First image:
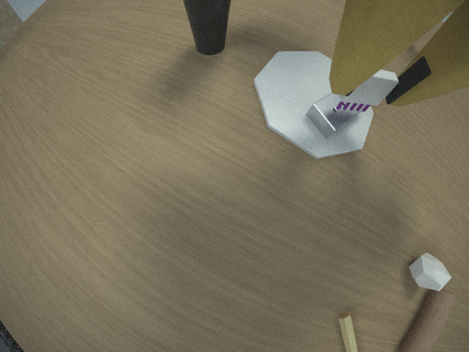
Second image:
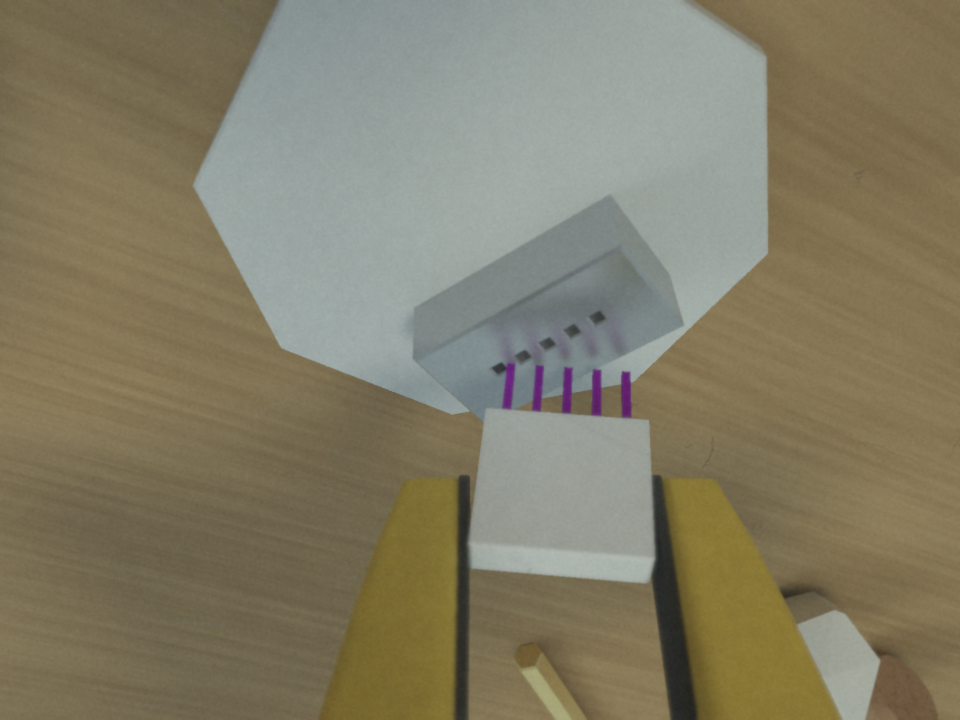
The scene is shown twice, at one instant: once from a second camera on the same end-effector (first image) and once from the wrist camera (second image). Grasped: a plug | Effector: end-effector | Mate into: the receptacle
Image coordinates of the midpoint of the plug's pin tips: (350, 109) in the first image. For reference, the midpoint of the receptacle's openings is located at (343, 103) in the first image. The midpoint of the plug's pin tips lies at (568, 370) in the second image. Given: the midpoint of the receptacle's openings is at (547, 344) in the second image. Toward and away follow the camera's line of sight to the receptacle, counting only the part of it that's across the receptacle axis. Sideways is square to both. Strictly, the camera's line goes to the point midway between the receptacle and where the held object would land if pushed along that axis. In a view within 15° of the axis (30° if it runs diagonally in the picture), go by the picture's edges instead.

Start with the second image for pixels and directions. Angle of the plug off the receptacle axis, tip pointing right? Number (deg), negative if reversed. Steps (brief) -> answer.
Tip at (568, 370)
20 mm back along its center line: (562, 502)
If it were straight, that would be at (587, 503)
The difference has a component of 24.4 px left
At about 9.38 px/mm, that's 24.4 / 9.38 = 2.6 mm
Its tail end leans asin(2.6 / 20) = 7° that way, so its tip points right
=> +7
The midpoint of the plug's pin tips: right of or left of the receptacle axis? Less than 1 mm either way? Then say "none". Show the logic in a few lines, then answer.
Tip at (568, 370), receptacle at (547, 344)
Gap along the axis ≈ 1.1 mm
Pushed straight in, it lands at (567, 363)
Its miss has a component of 17.4 px right
Scale that way ≈ 8.22 px/mm
Offset = 17.4 / 8.22 = 2.1 mm
=> right
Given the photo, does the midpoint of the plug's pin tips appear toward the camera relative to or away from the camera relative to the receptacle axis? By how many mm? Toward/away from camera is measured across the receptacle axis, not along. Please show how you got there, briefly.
The second image: tip at (568, 370), receptacle at (547, 344)
The first image: tip at (350, 109), receptacle at (343, 103)
Let g be the gap along the axis, d the offset away from the second image's camera, and s the offset to the right in the second image
s ≈ 2.1 mm
In the second image it looks 3.4 mm out along the axis: 0.7 g + 0.72 d - 0.01 s = 3.4
In the first image it looks 0.5 mm out along the axis: 0.71 g - 0.41 d + 0.57 s = 0.5
Solving: g = 1.1 mm, d = 3.7 mm
=> away, 3.7 mm
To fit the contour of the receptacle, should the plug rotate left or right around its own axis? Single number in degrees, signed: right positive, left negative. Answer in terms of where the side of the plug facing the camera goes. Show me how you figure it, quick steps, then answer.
Across its tip, its midline runs from (506, 366) to (630, 374)
Matched to the receptacle, that would run from (517, 391) to (622, 348)
So it's rolled about 36° right
=> -36
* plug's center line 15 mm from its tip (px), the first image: (364, 91)
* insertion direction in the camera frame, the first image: [-0.06, 0.22, 0.97]
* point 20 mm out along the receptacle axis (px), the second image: (563, 476)
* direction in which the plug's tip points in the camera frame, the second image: [0.10, -0.70, 0.70]
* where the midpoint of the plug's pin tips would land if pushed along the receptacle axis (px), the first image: (349, 110)
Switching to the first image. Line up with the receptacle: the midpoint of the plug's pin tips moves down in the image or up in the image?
up
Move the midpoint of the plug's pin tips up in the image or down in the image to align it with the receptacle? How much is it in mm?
up, 4.2 mm
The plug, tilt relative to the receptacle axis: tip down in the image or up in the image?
down
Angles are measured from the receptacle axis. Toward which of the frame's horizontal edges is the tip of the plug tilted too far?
Toward the bottom edge
